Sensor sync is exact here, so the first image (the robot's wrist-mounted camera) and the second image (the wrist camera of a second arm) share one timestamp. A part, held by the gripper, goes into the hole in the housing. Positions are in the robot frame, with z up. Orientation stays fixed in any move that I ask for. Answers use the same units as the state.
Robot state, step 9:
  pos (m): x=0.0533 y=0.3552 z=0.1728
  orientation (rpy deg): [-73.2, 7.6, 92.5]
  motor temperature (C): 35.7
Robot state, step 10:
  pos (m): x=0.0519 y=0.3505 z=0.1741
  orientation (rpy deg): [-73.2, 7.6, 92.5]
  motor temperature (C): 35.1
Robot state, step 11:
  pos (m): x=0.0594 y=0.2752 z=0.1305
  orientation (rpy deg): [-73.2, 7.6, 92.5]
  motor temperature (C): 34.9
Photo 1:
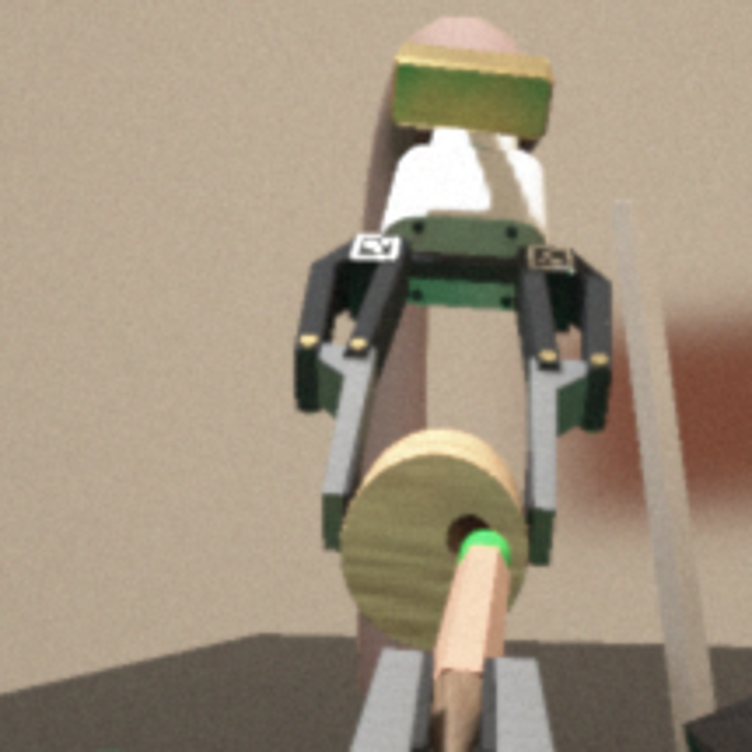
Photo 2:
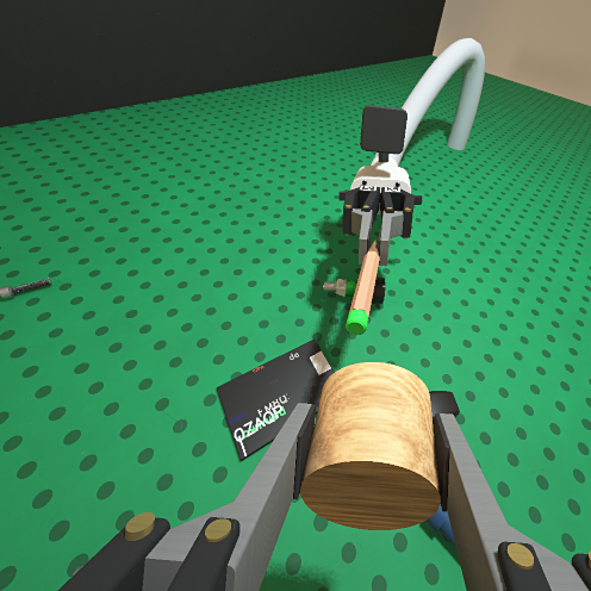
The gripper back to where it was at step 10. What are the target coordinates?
x=0.0519 y=0.3505 z=0.1741
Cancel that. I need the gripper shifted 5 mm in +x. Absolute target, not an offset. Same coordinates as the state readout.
x=0.0644 y=0.2752 z=0.1305
